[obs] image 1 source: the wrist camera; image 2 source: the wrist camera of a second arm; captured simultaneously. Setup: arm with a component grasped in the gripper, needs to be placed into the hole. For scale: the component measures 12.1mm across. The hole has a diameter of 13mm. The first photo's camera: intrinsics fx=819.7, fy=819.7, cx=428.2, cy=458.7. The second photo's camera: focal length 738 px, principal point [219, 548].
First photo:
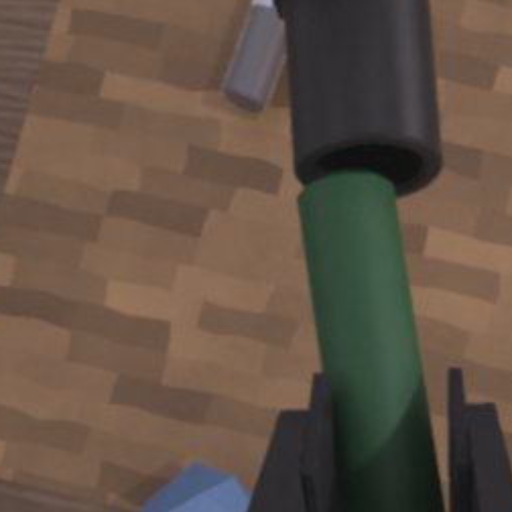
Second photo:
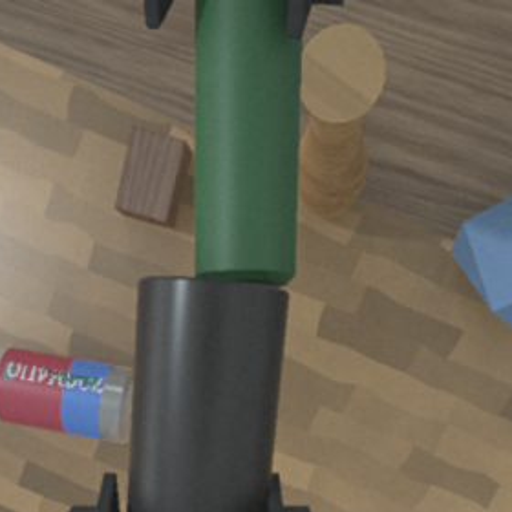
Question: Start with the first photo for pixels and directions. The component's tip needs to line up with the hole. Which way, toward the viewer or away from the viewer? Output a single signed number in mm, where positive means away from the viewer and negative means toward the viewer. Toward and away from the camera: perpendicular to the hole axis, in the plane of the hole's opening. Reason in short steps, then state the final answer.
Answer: The first photo: tip at [344, 188], hole at [369, 172]
The second photo: tip at [245, 284], hole at [214, 285]
Let g be the gap along the axis, d the offset away from the first photo's camera, and s the offset to the right in the first photo
s ≈ -3.2 mm
In the first photo it looks 1.7 mm out along the axis: 0.9 g + 0.43 d + 0.01 s = 1.7
In the second photo it looks 0.4 mm out along the axis: 1.0 g - 0.08 d - 0.02 s = 0.4
Solving: g = 0.6 mm, d = 2.8 mm
=> -2.8

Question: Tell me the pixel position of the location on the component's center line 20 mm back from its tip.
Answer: [368, 345]

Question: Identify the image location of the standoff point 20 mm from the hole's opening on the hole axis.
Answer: [381, 334]

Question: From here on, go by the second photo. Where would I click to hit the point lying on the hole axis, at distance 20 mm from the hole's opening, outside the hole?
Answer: [228, 95]

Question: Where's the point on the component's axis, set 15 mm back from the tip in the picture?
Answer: [247, 148]

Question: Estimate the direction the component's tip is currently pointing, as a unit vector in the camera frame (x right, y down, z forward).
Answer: [-0.01, 0.97, 0.24]

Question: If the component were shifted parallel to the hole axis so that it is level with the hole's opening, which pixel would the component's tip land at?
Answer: [244, 289]

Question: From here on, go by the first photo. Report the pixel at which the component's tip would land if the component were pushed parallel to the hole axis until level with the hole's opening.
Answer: [344, 184]
